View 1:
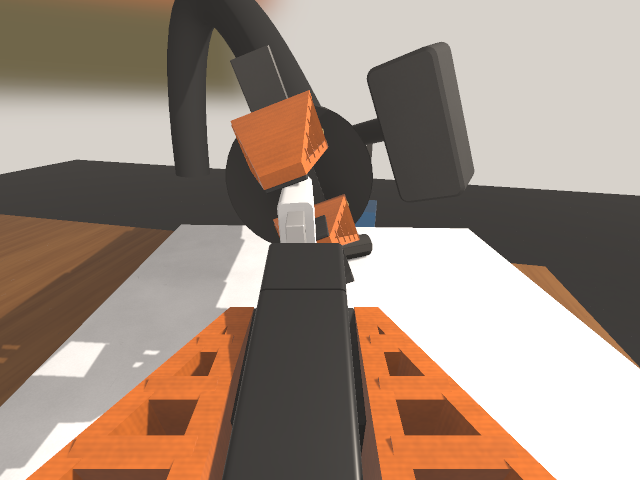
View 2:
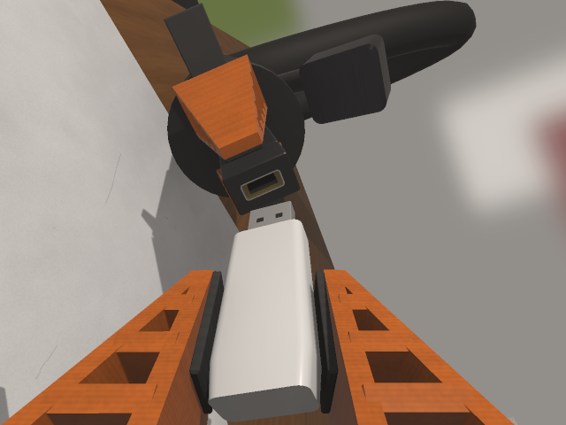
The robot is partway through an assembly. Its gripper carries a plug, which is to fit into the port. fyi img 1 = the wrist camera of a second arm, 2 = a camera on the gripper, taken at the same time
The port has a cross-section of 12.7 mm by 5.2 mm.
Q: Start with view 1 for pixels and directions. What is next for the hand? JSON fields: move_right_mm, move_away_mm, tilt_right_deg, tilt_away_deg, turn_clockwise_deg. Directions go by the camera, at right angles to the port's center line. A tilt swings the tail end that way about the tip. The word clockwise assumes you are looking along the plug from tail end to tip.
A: {"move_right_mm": 2.8, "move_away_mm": -0.6, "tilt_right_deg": 1, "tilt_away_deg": -14, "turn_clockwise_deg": -3}
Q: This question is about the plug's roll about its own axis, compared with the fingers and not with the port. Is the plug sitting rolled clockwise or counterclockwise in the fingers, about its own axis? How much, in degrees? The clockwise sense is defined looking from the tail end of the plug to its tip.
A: 17° counterclockwise
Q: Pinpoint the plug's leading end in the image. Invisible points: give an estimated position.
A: [296, 249]
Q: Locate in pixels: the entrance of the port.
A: [306, 283]
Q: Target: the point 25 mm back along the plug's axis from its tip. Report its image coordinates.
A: [298, 217]
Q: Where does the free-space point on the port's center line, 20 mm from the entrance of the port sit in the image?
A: [309, 230]
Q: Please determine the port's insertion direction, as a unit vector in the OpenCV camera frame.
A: [0.00, 0.58, -0.82]
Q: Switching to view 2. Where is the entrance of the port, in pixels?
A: [262, 185]
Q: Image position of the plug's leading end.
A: [272, 211]
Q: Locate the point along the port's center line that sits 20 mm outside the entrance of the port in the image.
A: [275, 215]
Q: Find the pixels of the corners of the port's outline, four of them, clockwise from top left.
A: [240, 186], [278, 170], [284, 184], [247, 200]
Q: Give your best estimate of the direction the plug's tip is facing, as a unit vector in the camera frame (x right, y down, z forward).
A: [0.00, -0.58, 0.81]
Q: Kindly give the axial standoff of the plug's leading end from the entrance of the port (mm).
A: 13
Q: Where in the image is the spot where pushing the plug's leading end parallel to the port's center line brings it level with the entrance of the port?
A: [265, 193]
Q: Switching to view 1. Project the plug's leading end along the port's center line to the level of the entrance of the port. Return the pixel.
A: [293, 285]
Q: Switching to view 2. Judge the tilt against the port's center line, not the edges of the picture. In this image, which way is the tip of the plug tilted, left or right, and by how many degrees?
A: Right, 14 degrees
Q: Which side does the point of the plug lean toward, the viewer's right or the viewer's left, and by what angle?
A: The viewer's right, 14°
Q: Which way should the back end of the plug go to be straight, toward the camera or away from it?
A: Toward the camera, by 3°.
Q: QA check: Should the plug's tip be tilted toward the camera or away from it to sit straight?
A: The tip should be tilted 3° away from the camera.
